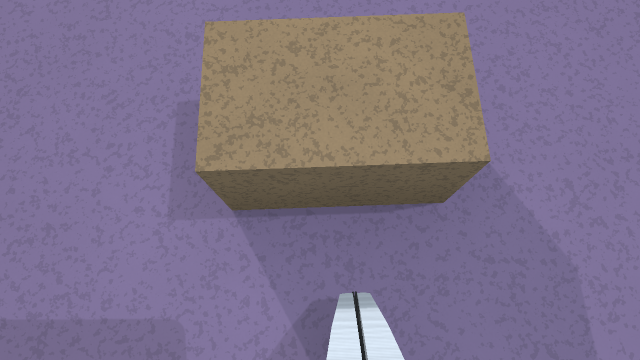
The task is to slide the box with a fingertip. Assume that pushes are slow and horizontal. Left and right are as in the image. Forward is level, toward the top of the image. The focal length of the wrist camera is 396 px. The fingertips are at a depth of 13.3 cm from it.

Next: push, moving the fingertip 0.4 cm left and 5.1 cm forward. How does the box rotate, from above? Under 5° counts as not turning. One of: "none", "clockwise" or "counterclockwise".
none

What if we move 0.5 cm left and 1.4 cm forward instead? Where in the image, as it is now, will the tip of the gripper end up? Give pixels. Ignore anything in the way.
[338, 257]

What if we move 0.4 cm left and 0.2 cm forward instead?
[343, 293]

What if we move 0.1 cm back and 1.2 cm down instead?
[352, 302]
